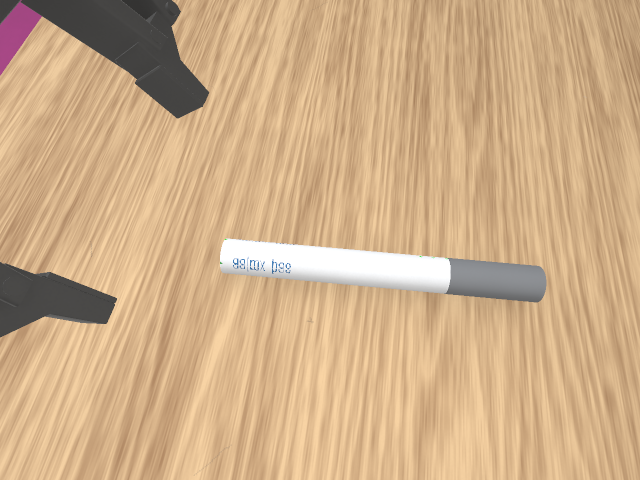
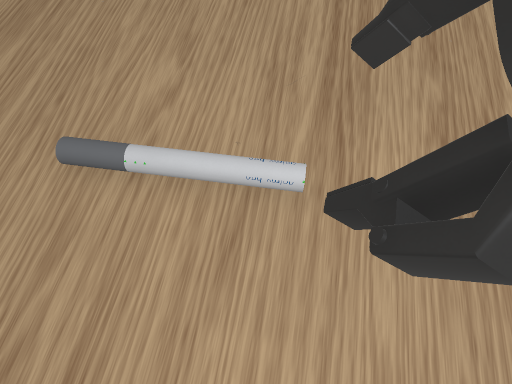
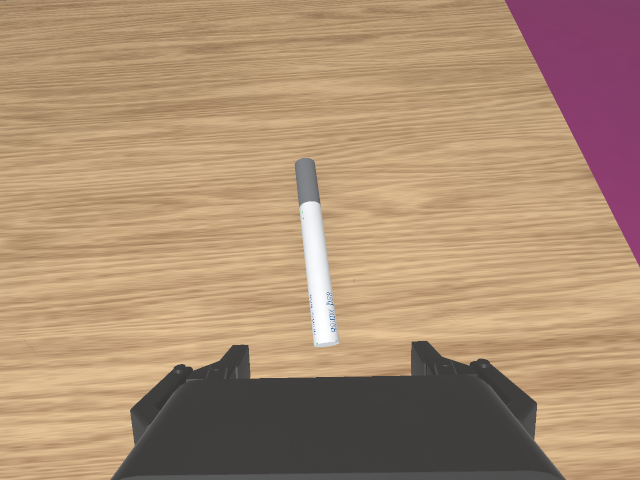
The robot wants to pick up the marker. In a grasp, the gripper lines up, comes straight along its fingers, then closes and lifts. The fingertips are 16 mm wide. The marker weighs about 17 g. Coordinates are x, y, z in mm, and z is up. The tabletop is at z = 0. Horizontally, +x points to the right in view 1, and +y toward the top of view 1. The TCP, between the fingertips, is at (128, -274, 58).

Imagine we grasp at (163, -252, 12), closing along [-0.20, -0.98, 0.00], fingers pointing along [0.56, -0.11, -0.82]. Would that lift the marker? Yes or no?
Yes
